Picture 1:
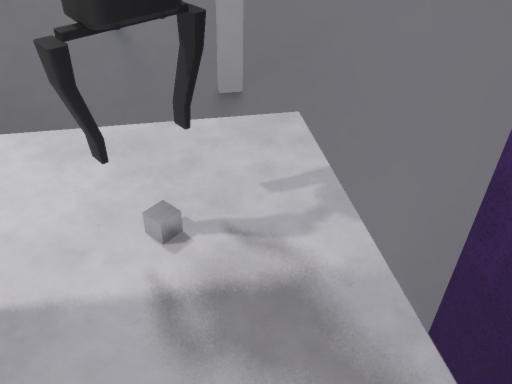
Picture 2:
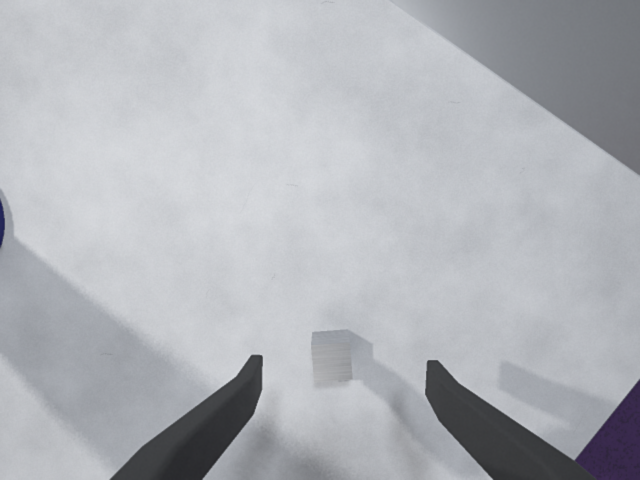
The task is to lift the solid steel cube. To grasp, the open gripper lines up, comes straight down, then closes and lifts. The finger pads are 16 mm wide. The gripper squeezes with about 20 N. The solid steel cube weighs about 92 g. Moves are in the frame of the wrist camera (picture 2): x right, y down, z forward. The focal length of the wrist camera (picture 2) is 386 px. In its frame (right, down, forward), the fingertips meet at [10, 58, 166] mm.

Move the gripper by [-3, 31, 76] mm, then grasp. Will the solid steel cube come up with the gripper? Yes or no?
No

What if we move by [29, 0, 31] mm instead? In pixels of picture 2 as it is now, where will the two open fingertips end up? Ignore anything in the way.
[328, 351] and [465, 356]

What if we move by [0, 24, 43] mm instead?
[274, 390] and [404, 394]

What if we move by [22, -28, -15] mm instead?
[312, 315] and [492, 320]
